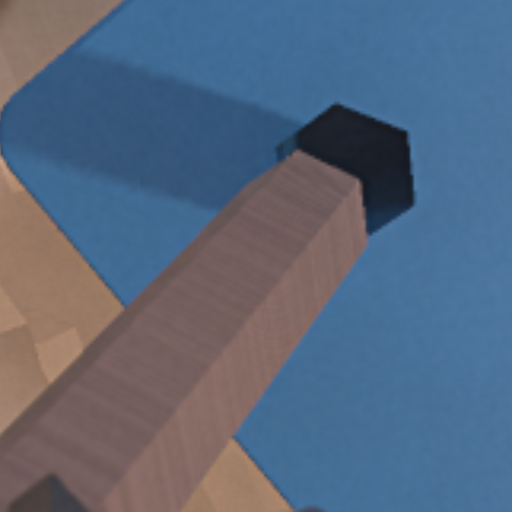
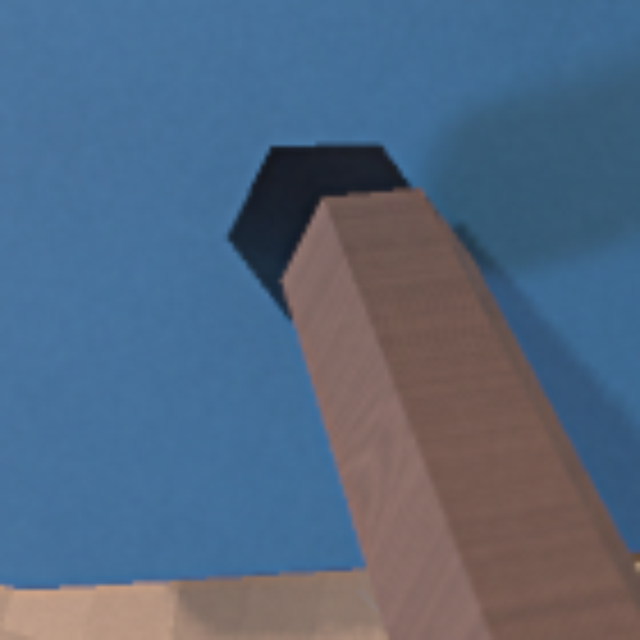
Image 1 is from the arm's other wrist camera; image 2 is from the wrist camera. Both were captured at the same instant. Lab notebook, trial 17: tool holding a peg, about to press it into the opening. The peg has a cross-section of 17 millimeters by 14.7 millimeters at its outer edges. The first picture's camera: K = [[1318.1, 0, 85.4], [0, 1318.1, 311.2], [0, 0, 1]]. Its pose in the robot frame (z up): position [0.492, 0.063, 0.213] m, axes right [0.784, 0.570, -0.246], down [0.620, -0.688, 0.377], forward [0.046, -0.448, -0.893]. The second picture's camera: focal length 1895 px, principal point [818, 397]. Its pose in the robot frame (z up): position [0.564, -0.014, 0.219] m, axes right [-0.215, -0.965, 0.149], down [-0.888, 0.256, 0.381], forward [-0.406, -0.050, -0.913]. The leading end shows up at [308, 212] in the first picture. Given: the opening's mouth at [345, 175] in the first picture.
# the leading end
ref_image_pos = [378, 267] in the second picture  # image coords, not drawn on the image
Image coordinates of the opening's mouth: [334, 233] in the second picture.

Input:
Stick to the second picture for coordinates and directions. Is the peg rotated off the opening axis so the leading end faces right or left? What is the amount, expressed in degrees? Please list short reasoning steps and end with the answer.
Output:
Leading end at [378, 267]
50 mm back along its center line: [491, 540]
If it were straight, that would be at [330, 508]
The difference has a component of 165.2 px right
At about 15.14 px/mm, that's 165.2 / 15.14 = 10.9 mm
Its rear end leans asin(10.9 / 50) = 13° that way, so its leading end points left
Final answer: Left, 13°

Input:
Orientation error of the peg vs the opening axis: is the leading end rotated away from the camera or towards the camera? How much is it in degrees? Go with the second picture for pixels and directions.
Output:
Towards, 1°

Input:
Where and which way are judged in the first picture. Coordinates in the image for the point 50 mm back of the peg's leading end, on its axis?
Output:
[150, 399]

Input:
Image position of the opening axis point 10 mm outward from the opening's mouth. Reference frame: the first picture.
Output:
[339, 198]

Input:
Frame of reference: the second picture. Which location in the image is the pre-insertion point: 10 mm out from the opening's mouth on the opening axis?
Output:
[325, 267]

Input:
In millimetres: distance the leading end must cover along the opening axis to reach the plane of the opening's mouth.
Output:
8.9 mm

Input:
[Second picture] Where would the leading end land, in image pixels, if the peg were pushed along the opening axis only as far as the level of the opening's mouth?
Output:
[384, 238]

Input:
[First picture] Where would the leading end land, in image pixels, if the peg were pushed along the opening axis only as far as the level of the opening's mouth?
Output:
[314, 191]
